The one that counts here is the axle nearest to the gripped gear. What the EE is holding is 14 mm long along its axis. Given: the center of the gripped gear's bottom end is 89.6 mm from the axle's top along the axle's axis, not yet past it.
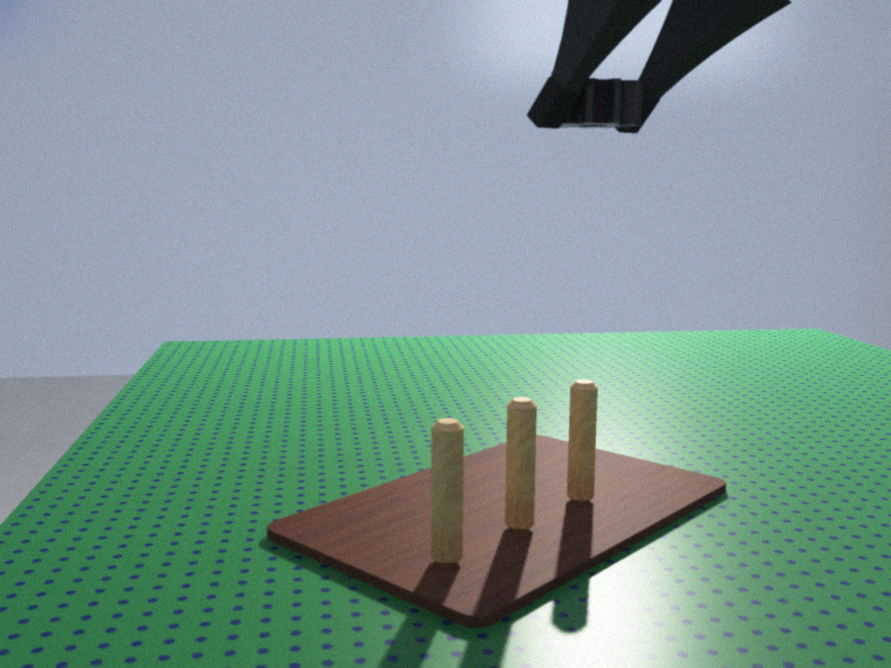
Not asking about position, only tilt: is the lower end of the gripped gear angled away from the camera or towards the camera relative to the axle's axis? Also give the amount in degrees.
0°
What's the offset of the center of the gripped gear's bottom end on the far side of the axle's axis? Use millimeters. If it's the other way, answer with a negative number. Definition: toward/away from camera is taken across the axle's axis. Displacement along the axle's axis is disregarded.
0
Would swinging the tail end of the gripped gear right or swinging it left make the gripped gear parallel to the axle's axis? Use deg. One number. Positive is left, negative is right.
0
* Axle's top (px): (584, 381)
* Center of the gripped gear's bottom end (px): (592, 125)
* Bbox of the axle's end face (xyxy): [575, 379, 592, 383]
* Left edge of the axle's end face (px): (575, 381)
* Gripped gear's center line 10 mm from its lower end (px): (593, 95)
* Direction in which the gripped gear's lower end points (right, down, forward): [-0.01, 0.99, 0.17]
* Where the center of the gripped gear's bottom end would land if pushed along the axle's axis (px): (584, 381)
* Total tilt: 0°
